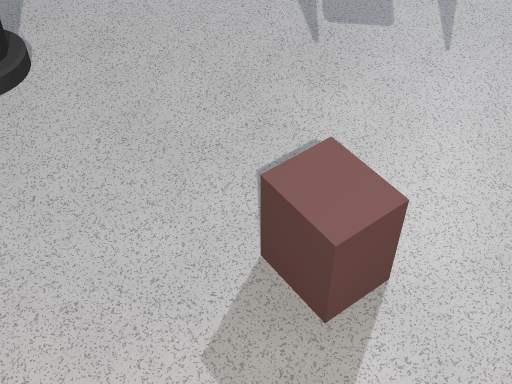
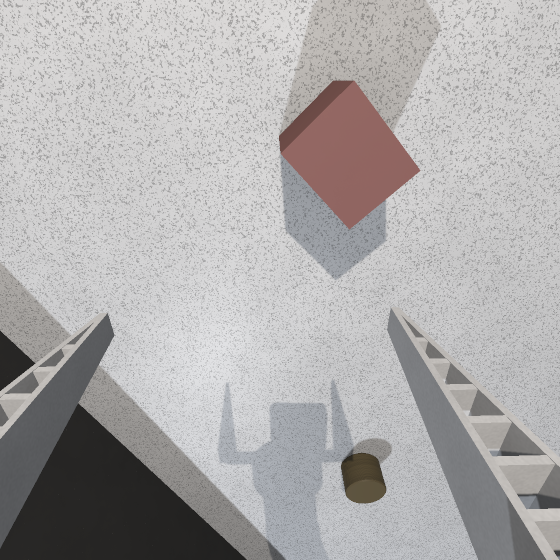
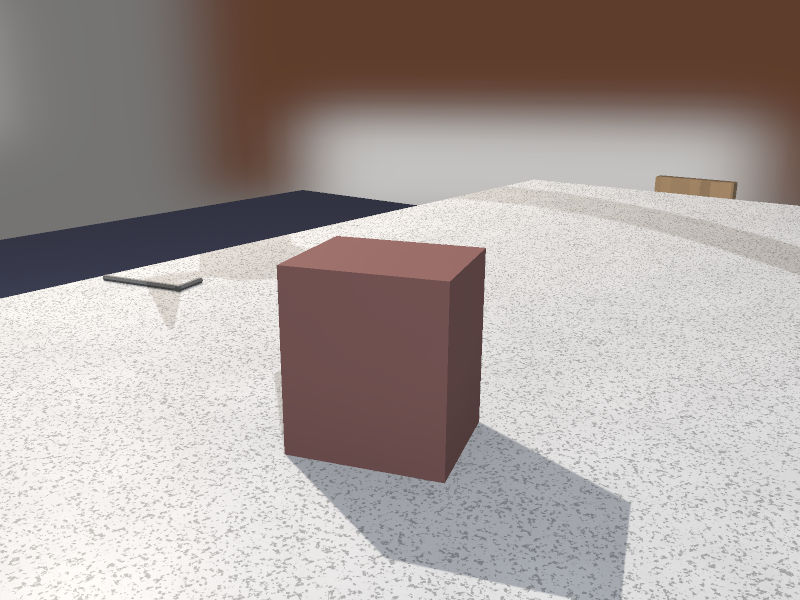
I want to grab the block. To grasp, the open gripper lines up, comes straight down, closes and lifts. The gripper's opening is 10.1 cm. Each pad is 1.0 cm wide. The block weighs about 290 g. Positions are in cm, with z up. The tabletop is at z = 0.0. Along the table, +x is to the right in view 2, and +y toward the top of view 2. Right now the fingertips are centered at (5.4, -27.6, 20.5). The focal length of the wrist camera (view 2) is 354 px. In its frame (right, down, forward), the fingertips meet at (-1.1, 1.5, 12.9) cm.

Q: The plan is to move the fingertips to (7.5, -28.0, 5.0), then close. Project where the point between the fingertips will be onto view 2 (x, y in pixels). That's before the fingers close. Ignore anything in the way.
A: (289, 203)

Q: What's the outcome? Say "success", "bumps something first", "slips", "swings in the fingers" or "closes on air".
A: bumps something first

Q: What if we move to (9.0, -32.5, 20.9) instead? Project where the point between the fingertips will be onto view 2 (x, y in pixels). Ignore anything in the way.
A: (337, 420)

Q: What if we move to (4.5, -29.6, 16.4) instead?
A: (237, 305)
